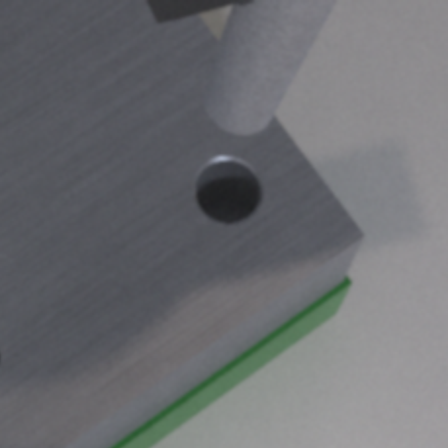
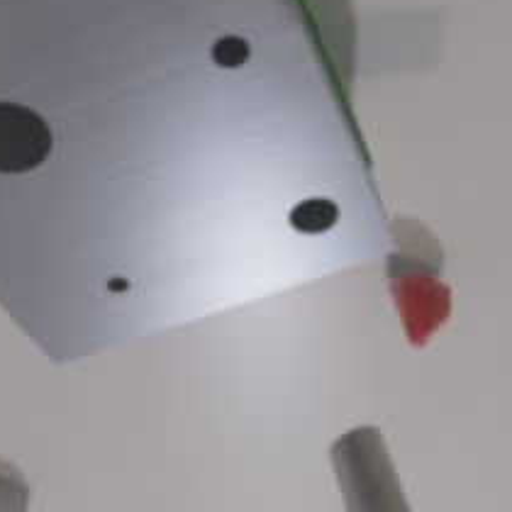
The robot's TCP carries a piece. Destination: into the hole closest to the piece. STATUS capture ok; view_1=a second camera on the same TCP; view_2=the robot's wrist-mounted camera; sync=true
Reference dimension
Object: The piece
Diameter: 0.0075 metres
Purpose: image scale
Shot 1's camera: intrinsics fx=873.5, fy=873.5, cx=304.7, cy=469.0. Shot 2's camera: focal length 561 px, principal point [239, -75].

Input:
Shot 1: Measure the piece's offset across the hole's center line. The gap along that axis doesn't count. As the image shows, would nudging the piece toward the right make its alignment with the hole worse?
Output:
Yes
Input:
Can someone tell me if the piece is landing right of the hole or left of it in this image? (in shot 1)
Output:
It's landing right of it.
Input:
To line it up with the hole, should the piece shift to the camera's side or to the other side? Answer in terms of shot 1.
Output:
the other side
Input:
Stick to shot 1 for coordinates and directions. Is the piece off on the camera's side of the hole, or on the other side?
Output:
the camera's side
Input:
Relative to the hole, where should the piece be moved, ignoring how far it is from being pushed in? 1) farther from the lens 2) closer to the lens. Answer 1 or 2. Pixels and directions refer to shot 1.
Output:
1
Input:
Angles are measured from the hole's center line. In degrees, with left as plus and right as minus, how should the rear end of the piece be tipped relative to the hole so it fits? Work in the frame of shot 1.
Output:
+11°
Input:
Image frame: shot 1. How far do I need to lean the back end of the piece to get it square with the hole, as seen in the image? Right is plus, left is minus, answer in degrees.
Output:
-11°
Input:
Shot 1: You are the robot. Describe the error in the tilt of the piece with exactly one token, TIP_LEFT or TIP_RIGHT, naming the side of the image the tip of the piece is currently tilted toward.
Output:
TIP_LEFT
